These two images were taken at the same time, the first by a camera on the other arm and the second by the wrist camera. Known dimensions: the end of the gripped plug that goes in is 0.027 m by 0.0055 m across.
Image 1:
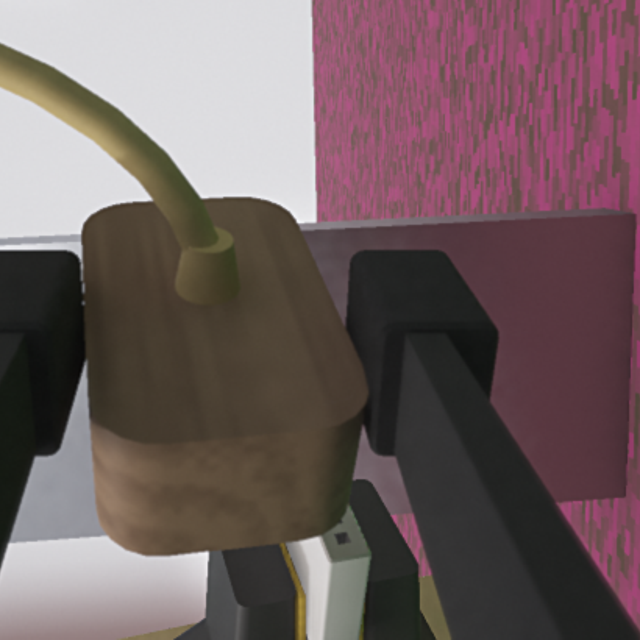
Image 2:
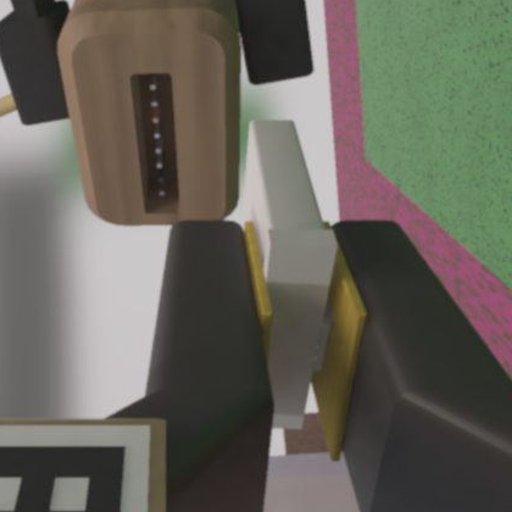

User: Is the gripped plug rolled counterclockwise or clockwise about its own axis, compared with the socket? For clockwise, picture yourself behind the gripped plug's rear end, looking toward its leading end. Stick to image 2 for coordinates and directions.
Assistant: clockwise
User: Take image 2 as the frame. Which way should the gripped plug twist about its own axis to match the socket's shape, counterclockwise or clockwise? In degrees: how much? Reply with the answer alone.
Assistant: 3.0° counterclockwise
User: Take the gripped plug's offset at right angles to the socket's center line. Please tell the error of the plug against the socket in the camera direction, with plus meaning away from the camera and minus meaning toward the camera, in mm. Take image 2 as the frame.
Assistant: -1 mm
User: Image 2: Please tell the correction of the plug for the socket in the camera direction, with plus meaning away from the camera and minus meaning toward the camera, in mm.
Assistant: +1 mm
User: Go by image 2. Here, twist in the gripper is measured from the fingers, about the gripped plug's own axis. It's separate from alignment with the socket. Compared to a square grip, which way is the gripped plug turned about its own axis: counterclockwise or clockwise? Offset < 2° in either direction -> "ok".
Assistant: ok
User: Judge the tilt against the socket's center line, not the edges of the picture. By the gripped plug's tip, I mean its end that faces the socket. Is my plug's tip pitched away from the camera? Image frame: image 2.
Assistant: Yes.
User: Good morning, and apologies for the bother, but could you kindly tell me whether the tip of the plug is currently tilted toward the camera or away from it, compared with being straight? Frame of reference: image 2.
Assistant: Away
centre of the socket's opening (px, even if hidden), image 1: [203, 403]
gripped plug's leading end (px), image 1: [315, 475]
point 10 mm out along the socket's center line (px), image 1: [201, 460]
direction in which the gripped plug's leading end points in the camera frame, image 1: [0.00, -0.86, -0.51]
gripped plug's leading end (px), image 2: [263, 204]
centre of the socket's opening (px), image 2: [157, 149]
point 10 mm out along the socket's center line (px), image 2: [152, 192]
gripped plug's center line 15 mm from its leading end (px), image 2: [277, 289]
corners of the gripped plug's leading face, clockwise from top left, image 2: [249, 118], [294, 118], [274, 275], [237, 275]
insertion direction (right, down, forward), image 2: [0.04, -0.58, 0.82]
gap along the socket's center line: 14 mm
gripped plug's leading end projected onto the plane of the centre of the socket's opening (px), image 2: [255, 141]
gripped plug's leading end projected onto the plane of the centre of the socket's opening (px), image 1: [327, 399]
